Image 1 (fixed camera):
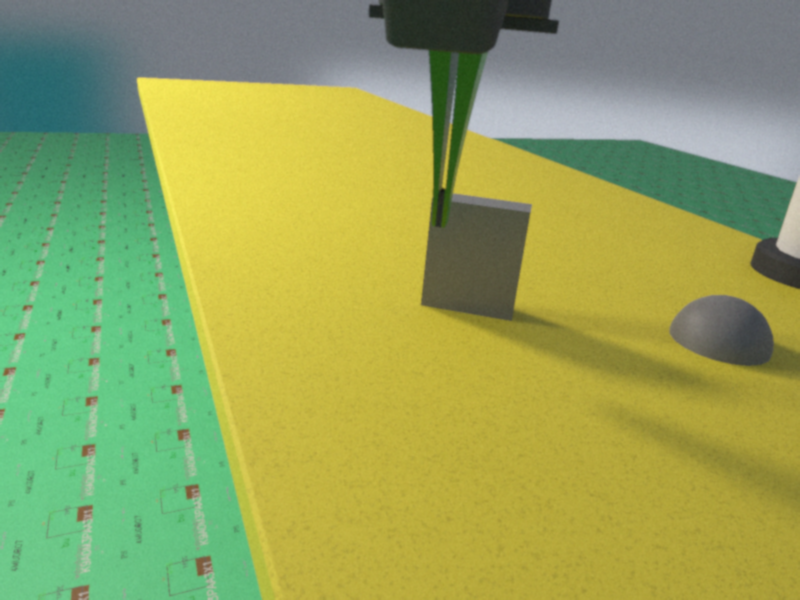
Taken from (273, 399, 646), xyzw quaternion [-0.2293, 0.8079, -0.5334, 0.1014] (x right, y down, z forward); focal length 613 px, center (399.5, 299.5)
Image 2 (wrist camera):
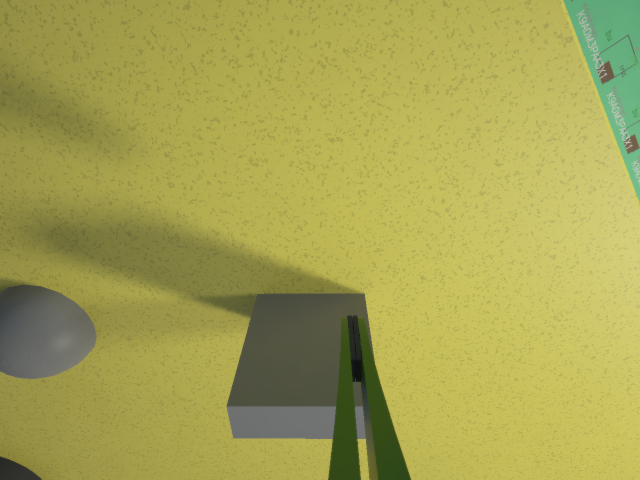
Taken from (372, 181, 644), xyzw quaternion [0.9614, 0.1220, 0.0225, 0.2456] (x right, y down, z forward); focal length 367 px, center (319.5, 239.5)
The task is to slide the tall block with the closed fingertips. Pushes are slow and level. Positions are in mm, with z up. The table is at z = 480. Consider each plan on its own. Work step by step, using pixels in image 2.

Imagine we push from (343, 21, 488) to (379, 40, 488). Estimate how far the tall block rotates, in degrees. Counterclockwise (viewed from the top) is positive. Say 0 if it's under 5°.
Center of mass: (308, 355)
Path: (205, 337) to (274, 324)
The line of the push goes through the center of mass.
That leaves almost no lever to turn it.
Answer: 0

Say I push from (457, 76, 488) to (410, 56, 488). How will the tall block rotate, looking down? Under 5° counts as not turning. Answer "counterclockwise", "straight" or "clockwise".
Center of mass: (308, 355)
Path: (430, 303) to (336, 314)
The line of the push goes through the center of mass.
That leaves almost no lever to turn it.
Answer: straight
